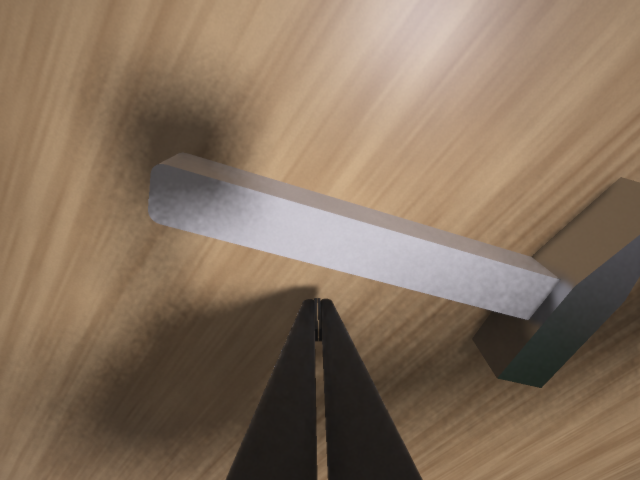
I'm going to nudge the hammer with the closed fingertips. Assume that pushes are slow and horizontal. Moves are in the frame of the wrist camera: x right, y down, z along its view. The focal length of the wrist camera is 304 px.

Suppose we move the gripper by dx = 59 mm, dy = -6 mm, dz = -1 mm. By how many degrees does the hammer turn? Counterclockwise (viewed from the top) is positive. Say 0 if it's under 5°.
-11

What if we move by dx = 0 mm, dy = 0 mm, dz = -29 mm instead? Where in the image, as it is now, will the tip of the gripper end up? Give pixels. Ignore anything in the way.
(316, 323)

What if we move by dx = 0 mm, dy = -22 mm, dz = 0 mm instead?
(317, 251)

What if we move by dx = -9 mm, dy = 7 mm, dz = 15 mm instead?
(298, 311)

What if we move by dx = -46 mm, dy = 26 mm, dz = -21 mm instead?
(180, 394)

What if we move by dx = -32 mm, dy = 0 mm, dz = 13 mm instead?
(246, 297)
